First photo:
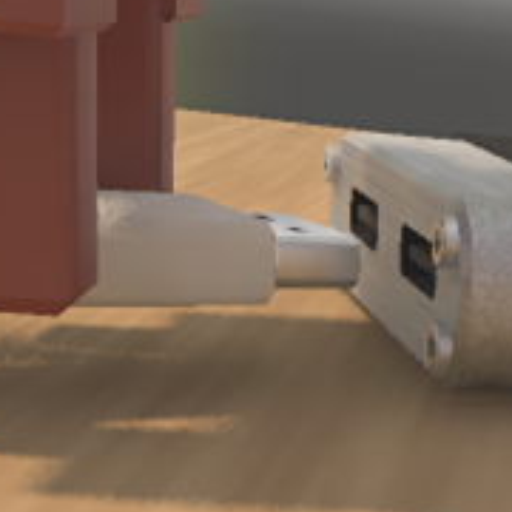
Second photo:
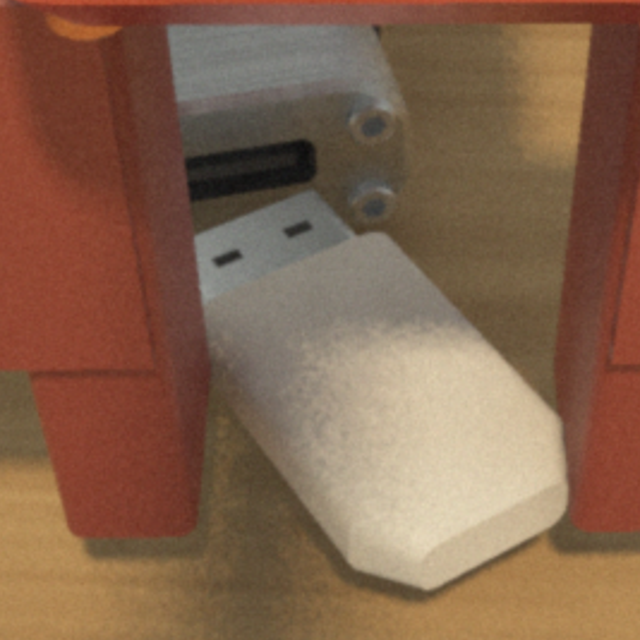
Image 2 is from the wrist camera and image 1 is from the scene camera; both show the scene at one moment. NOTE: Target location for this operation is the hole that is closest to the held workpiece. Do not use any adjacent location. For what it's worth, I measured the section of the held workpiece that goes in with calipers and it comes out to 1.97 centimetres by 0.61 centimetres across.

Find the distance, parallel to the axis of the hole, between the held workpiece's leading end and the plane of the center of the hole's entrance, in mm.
11.6 mm

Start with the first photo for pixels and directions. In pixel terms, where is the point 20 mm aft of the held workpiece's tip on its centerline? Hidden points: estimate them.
(155, 247)

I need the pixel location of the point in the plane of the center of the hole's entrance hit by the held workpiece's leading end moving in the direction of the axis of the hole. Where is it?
(416, 255)

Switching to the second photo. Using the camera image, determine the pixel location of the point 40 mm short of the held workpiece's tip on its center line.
(439, 469)

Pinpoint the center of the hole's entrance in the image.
(231, 173)

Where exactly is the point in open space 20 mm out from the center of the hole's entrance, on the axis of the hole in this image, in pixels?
(264, 289)

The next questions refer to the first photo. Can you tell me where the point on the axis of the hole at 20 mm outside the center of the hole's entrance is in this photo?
(248, 250)

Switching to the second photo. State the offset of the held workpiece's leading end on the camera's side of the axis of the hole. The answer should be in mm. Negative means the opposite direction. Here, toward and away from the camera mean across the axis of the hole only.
0.6

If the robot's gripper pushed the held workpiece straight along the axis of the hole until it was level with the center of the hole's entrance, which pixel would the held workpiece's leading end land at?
(223, 171)

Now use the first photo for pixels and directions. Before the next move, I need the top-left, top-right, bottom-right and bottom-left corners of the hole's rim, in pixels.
(401, 220), (438, 246), (434, 303), (398, 272)

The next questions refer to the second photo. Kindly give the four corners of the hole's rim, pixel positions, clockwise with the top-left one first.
(140, 164), (315, 136), (317, 181), (147, 209)

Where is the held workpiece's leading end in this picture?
(241, 236)

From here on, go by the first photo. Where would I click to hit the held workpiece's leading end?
(320, 250)

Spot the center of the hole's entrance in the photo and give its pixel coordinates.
(417, 260)

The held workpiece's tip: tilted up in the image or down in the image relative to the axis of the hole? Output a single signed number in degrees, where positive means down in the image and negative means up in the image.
-2.2

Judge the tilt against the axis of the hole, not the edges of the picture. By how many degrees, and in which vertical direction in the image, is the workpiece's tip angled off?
2.2° up
